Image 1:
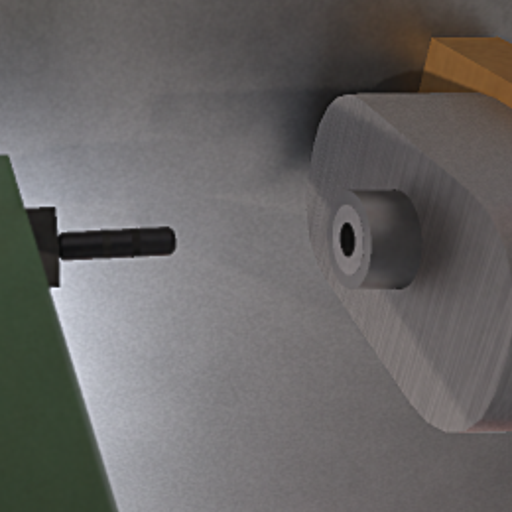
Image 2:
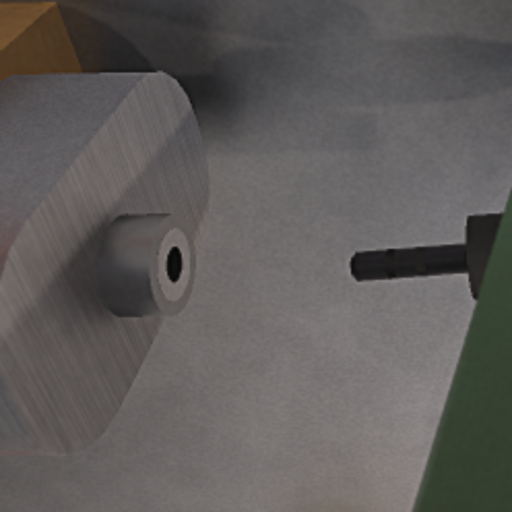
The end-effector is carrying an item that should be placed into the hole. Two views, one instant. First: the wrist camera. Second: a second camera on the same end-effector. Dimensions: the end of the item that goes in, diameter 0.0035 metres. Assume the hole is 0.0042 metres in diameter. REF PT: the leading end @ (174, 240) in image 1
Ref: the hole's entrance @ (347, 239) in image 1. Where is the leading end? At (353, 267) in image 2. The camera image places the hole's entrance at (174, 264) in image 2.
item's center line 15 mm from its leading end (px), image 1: (49, 247)
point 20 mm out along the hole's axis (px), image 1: (181, 241)
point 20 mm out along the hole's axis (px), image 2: (344, 261)
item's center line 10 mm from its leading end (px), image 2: (437, 260)
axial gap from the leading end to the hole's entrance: 21 mm
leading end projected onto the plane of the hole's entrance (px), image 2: (173, 270)
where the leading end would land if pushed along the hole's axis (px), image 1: (350, 238)
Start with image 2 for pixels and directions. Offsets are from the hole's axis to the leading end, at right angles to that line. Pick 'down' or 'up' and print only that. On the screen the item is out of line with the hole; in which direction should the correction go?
up
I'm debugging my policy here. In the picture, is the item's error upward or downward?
Downward
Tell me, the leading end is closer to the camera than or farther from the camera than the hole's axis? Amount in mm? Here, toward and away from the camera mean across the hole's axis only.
0 mm
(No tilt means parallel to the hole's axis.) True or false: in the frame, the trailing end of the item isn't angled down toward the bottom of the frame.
True
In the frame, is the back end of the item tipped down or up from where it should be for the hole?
up
